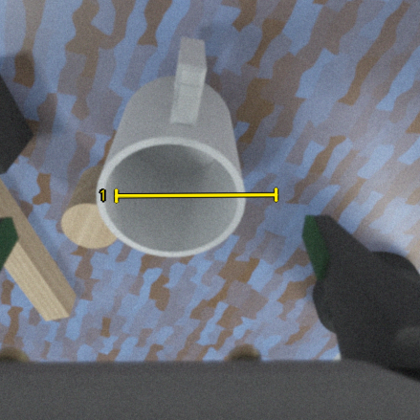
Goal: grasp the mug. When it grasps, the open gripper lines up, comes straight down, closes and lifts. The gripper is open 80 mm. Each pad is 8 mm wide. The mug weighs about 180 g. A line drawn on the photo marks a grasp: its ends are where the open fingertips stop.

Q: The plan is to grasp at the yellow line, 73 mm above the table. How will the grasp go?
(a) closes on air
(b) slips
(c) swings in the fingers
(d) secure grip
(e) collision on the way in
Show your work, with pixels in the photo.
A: Open fingertips: (116, 195) and (276, 194)
Way in: a finger hits the mug at (107, 210).
Answer: e
